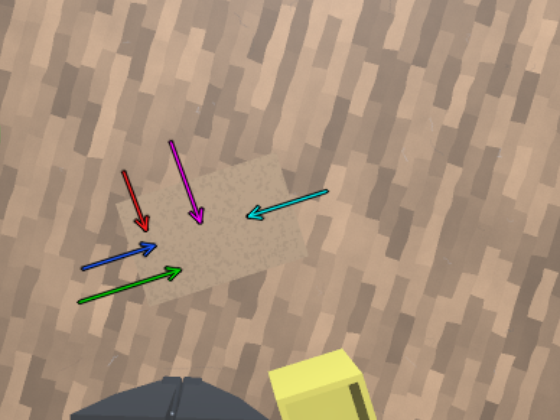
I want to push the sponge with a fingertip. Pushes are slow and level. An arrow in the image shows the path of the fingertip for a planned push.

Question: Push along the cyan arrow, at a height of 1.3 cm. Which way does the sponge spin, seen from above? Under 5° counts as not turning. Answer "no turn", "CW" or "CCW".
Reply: no turn

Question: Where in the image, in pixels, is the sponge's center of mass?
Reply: (212, 228)

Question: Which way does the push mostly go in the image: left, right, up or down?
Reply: left
